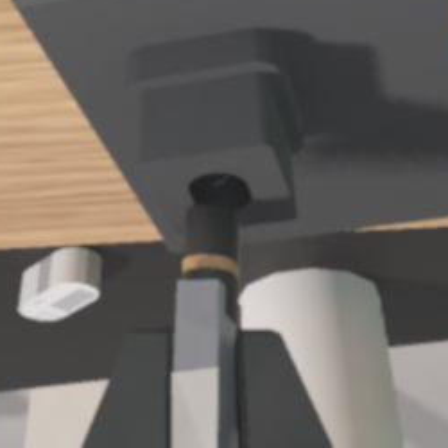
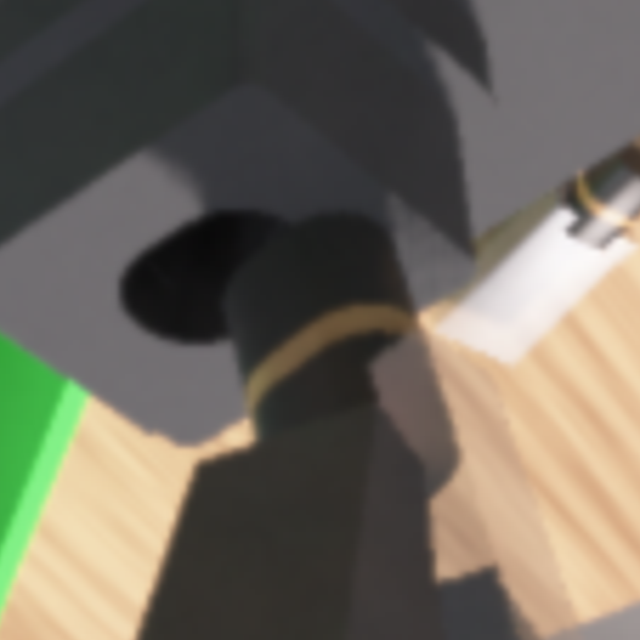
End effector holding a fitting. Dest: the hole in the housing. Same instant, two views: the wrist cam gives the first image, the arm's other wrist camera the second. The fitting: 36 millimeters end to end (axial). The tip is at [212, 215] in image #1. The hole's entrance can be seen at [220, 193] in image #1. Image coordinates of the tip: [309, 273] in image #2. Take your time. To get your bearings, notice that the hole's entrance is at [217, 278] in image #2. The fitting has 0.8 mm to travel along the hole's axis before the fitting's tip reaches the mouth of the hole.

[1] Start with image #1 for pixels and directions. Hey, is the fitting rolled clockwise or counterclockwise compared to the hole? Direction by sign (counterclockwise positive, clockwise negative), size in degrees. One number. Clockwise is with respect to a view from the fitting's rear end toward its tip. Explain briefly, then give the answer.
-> Across its tip, its midline runs from [189, 216] to [235, 214]
Matched to the hole, that would run from [189, 216] to [235, 214]
So it's rolled about 0°
So: 0
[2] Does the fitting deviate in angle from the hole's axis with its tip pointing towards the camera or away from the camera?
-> towards
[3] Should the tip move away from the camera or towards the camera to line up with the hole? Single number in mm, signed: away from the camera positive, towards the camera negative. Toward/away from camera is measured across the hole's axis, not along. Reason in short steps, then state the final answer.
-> Image #1: tip at [212, 215], hole at [220, 193]
Image #2: tip at [309, 273], hole at [217, 278]
Let g be the gap along the axis, d the offset away from image #1's camera, and s the offset to the right in image #1
s ≈ -1.1 mm
In image #1 it looks 2.8 mm out along the axis: 0.88 g + 0.48 d = 2.8
In image #2 it looks 4.4 mm across the axis (right is positive): 0.87 d - 0.49 s = 4.4
Solving: g = 0.8 mm, d = 4.4 mm
So: -4.4
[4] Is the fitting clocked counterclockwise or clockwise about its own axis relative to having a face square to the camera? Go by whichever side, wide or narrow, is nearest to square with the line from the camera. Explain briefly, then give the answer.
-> Across its tip, its midline runs from [189, 216] to [235, 214]
Square to the camera, that would run from [189, 214] to [235, 216]
So it's rolled about 14° counterclockwise
So: counterclockwise
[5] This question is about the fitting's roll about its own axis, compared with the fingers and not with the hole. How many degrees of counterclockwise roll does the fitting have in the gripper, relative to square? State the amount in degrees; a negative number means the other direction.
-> 16
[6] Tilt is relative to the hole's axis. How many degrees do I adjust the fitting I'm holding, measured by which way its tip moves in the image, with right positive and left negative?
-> -3°
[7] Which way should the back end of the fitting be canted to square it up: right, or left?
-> It should be canted right.
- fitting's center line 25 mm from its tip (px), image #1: [207, 437]
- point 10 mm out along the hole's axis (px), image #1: [223, 270]
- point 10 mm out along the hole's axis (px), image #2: [218, 445]
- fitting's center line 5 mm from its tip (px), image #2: [330, 351]
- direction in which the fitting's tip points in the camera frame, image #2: [-0.18, -0.57, 0.80]
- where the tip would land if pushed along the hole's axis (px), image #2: [308, 261]
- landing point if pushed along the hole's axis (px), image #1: [212, 209]
